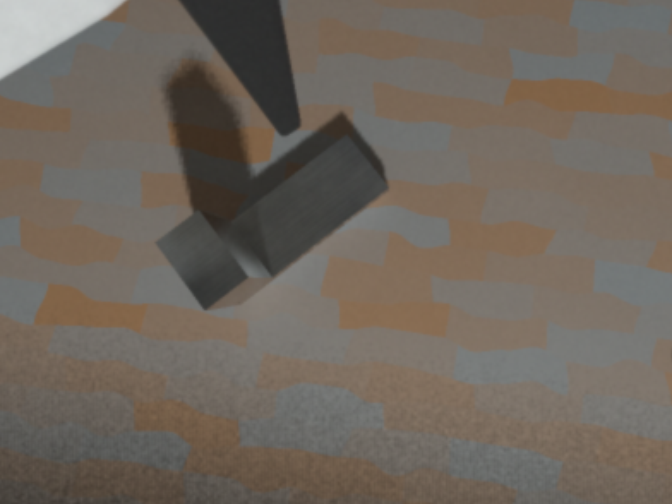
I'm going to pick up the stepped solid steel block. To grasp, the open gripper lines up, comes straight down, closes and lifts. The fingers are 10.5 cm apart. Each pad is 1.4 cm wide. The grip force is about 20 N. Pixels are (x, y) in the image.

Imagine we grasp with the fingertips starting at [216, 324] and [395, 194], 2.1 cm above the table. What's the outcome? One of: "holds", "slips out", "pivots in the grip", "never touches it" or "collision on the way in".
slips out
